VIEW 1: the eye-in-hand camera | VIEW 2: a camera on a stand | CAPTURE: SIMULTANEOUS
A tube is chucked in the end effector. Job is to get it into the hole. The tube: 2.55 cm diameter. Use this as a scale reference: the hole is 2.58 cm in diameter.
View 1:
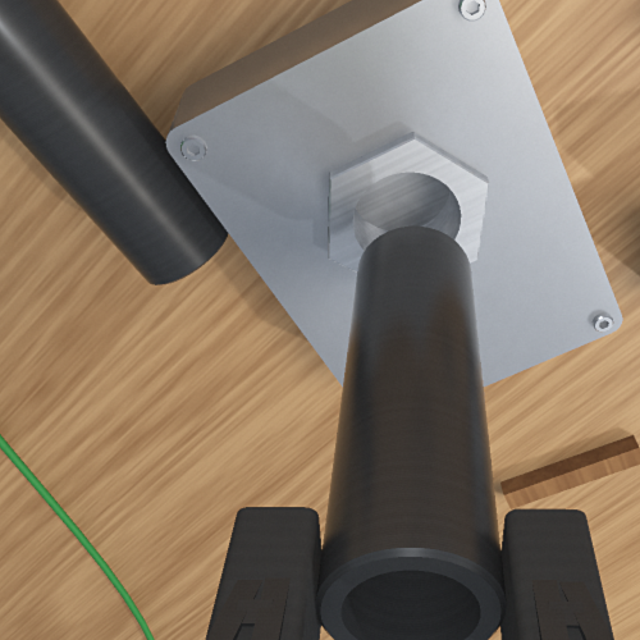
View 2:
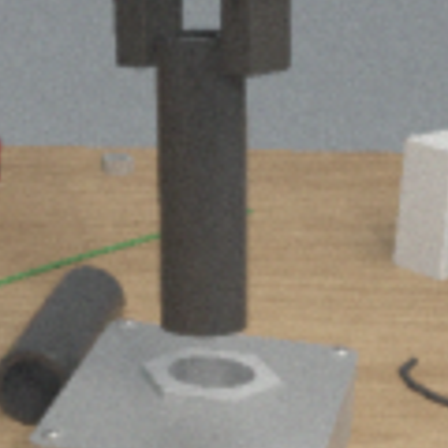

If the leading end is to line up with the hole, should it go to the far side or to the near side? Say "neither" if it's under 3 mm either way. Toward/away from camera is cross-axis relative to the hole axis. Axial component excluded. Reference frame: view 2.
Far side
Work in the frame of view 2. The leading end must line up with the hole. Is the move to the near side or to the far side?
Far side
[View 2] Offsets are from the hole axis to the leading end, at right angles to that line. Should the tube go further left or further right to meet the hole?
right
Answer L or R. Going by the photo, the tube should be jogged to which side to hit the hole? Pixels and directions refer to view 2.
R
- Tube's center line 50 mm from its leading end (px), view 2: [202, 153]
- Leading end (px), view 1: [414, 276]
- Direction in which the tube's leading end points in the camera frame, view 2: [0.03, 0.97, 0.22]
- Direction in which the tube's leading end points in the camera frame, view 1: [0.00, -0.55, 0.83]
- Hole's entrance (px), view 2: [211, 372]
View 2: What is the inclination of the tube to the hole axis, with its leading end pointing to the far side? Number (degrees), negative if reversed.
-5
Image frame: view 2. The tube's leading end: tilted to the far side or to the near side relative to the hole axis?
Near side
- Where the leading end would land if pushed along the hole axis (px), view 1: [407, 240]
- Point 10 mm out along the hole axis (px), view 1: [411, 243]
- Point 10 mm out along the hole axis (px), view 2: [213, 339]
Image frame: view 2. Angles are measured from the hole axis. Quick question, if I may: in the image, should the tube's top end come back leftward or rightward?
It should come back 5° rightward.
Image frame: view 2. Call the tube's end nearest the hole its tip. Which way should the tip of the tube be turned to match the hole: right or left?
Left
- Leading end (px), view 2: [204, 325]
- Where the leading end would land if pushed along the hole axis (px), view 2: [200, 376]
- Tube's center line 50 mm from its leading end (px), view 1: [412, 433]
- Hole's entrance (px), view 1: [407, 221]
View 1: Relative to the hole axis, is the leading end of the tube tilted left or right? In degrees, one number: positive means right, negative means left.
+6
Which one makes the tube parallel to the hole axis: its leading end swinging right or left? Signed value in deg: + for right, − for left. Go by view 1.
-6
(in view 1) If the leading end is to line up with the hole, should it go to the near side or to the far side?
Near side
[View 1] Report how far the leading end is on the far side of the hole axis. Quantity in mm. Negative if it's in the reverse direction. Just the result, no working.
+5.0
